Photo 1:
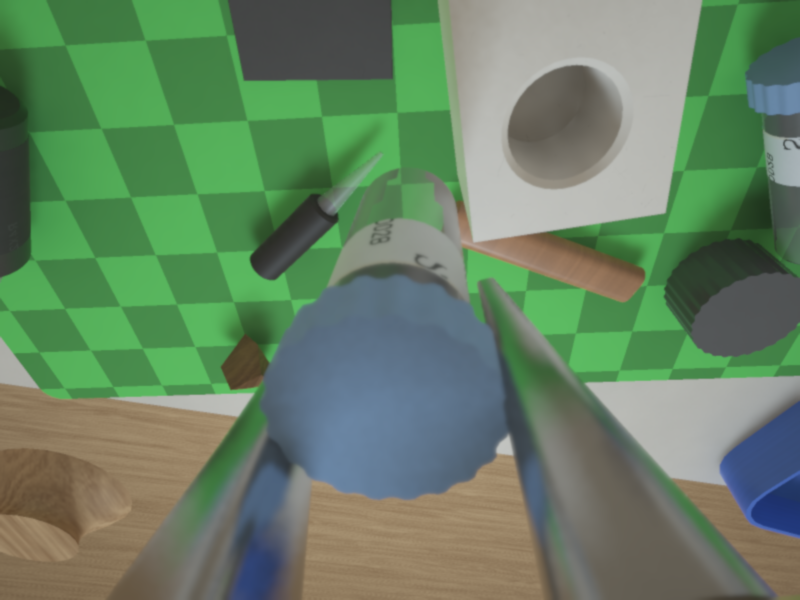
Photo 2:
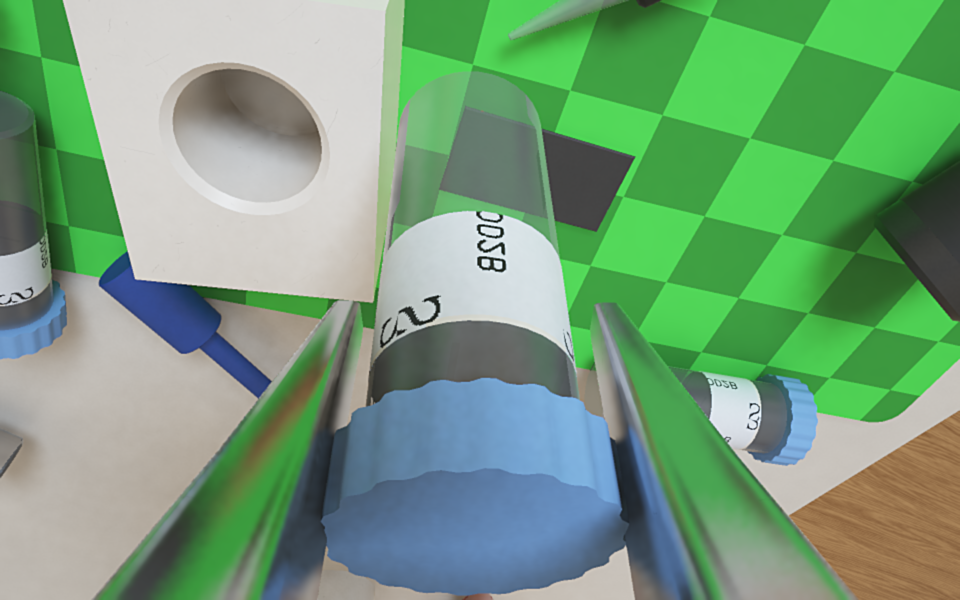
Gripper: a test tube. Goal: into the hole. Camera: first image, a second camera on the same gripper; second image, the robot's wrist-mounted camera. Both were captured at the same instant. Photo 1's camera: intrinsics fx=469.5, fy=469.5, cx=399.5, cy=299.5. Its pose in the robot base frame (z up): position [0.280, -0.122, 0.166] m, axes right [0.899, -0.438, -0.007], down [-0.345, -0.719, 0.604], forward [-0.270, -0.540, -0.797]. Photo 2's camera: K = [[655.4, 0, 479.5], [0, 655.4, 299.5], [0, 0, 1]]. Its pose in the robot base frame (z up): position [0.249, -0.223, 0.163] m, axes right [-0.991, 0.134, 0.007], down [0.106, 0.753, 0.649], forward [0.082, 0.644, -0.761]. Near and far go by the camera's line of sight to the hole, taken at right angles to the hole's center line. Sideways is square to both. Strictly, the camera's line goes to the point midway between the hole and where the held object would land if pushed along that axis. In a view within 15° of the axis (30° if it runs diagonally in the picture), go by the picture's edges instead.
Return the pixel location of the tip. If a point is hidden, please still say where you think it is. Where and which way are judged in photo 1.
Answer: (408, 214)

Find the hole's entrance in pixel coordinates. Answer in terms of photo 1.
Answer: (566, 128)

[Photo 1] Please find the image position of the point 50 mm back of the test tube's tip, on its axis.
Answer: (395, 322)

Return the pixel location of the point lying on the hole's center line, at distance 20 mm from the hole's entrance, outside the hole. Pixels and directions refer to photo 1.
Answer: (592, 158)

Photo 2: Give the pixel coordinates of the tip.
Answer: (469, 134)

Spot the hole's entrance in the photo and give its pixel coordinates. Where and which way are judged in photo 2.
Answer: (245, 144)

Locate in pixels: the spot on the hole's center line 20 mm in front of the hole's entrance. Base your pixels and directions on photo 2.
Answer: (213, 201)

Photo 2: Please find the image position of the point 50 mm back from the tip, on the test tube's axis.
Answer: (472, 366)

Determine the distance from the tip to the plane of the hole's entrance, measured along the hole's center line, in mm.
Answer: 8.2 mm

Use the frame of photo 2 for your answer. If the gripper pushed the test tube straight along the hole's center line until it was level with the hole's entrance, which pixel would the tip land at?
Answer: (470, 113)

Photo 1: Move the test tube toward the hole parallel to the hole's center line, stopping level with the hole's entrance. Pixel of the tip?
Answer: (407, 200)

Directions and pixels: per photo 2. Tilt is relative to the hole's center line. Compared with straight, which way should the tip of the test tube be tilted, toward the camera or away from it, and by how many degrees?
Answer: Away from the camera, 6.4°

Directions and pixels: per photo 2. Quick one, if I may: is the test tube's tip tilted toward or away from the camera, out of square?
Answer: Toward

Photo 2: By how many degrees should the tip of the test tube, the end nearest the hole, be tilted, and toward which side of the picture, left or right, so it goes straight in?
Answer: 3.2° to the right

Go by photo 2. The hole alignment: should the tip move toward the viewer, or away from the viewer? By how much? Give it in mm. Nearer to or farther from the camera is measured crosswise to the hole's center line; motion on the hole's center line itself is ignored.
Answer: away, 21.5 mm

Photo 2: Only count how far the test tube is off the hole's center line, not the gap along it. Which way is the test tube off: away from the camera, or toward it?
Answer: toward

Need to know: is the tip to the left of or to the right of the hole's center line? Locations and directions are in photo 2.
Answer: right

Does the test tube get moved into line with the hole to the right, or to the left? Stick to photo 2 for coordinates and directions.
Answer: left

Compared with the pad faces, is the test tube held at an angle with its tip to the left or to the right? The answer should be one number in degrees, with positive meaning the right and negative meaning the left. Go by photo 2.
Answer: -0.8
